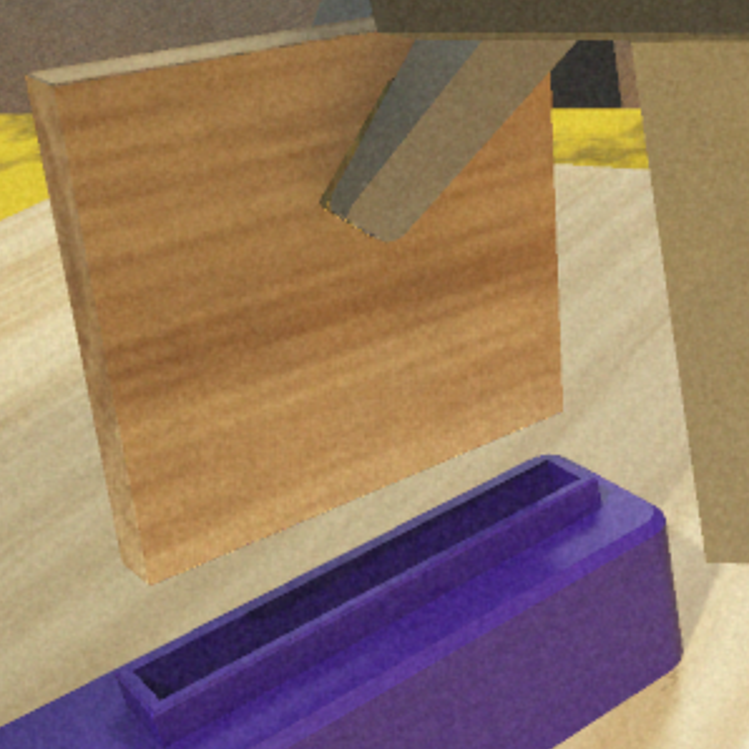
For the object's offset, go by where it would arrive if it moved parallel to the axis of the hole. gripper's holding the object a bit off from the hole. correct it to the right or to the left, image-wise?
to the left
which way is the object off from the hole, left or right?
right
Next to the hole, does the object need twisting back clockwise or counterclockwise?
clockwise
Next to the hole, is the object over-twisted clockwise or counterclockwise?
counterclockwise
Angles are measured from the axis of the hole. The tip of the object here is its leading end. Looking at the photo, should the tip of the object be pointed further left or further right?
It should be pointed further right.
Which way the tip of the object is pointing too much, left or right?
It points too much to the left.
